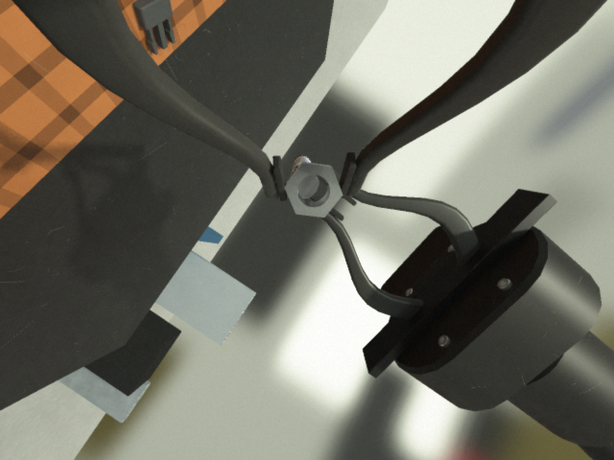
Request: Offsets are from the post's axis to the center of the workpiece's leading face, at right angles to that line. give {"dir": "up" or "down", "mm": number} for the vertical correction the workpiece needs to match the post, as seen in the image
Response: {"dir": "up", "mm": 1}
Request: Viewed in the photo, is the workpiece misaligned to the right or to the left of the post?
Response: Right
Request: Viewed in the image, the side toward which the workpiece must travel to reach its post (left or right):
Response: Left
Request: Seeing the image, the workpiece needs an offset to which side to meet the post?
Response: The left
